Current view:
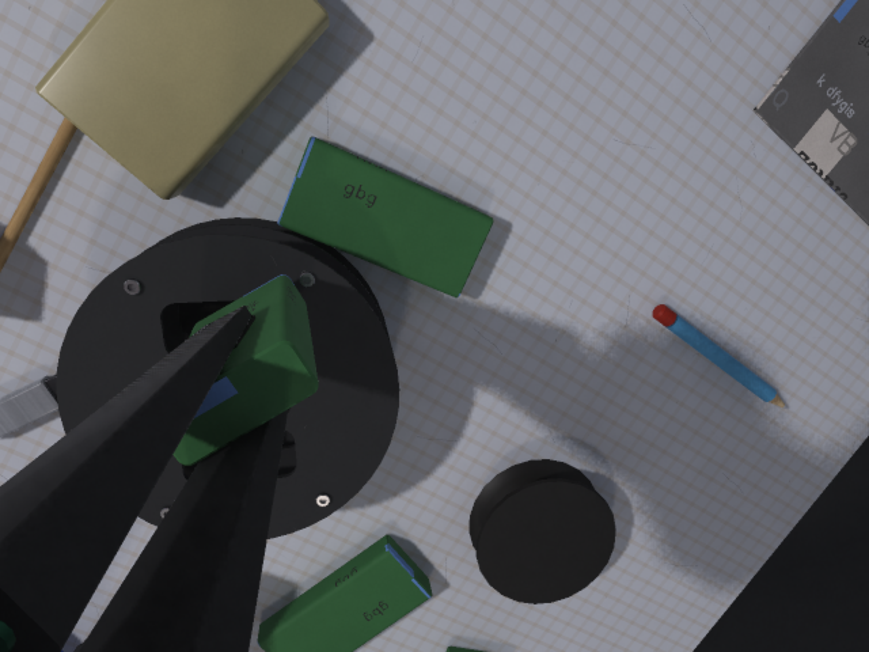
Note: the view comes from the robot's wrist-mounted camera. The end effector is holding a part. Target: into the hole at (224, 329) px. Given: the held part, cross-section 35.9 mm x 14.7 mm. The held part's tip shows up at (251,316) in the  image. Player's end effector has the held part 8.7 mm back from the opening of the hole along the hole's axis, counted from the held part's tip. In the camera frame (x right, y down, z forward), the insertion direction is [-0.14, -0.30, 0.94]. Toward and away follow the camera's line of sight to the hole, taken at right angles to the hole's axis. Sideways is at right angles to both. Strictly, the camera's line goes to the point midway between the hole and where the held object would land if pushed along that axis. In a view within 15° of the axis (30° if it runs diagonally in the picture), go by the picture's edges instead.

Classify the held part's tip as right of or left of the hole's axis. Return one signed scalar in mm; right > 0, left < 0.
+6
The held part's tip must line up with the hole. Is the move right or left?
Left
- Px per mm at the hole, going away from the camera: 2.7
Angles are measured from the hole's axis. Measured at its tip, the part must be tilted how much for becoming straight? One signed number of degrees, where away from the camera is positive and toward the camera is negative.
-3°
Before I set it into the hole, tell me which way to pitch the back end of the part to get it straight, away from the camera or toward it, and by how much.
Away from the camera by 3°
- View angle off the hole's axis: 19°
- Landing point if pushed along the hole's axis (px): (254,310)
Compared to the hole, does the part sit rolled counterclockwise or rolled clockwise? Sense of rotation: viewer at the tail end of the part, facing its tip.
Counterclockwise
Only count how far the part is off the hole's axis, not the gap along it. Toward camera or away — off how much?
11 mm toward the camera.
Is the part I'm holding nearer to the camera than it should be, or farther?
It's nearer than it should be.
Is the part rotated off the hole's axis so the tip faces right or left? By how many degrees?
Left, 3°
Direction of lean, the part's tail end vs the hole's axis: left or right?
Right
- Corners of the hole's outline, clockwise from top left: (158,303), (282,298), (287,353), (166,359)
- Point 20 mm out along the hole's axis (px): (214,347)
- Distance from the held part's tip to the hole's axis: 12 mm
